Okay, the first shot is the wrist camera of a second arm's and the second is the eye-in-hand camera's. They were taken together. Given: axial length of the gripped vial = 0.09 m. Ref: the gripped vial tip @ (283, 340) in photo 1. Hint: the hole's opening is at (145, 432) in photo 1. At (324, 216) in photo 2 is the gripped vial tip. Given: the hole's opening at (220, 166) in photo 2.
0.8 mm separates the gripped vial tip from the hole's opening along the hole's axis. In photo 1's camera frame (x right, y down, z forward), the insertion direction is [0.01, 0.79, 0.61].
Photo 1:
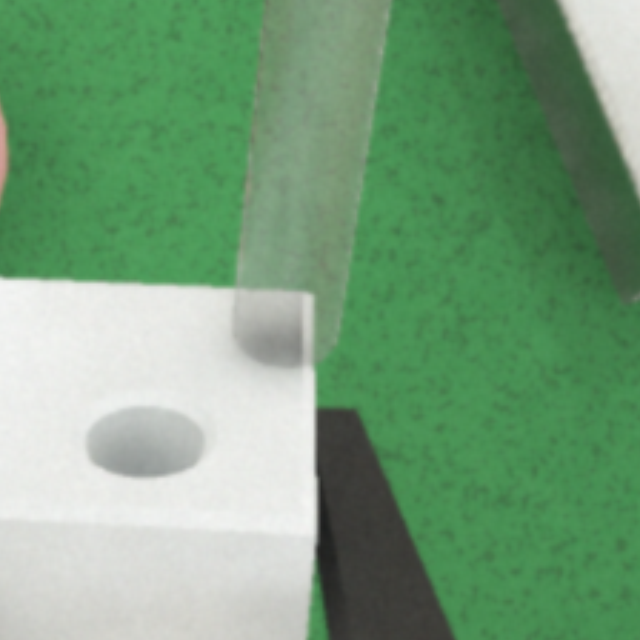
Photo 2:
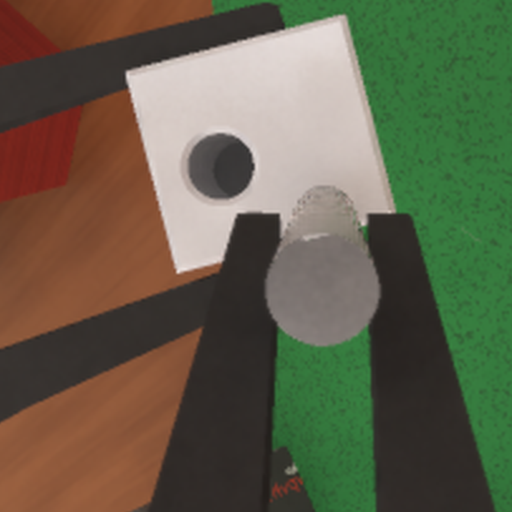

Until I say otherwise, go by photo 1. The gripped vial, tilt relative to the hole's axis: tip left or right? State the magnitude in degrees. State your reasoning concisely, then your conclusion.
Tip at (283, 340)
30 mm back along its center line: (322, 37)
If it were straight, that would be at (303, 37)
The difference has a component of 19.4 px right
At about 12.25 px/mm, that's 19.4 / 12.25 = 1.6 mm
Its tail end leans asin(1.6 / 30) = 3° that way, so its tip points left
Answer: 3 deg left
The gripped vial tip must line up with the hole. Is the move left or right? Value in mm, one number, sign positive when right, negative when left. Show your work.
Tip at (283, 340), hole at (145, 432)
Gap along the axis ≈ 0.8 mm
Pushed straight in, it lands at (282, 347)
Its miss has a component of 134.7 px right
Scale that way ≈ 10.95 px/mm
Offset = 134.7 / 10.95 = 12.3 mm
Answer: -12.3
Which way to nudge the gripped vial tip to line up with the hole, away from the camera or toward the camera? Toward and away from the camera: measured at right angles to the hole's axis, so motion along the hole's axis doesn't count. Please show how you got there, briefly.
Tip at (283, 340), hole at (145, 432)
Gap along the axis ≈ 0.8 mm
Pushed straight in, it lands at (282, 347)
Its miss has a component of 88.9 px away from the camera
Scale that way ≈ 6.42 px/mm
Offset = 88.9 / 6.42 = 13.8 mm
Answer: toward
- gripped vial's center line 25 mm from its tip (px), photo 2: (324, 229)
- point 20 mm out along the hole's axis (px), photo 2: (206, 163)
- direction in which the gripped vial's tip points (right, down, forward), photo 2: [0.03, -0.07, 1.00]
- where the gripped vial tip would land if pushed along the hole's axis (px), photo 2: (324, 216)
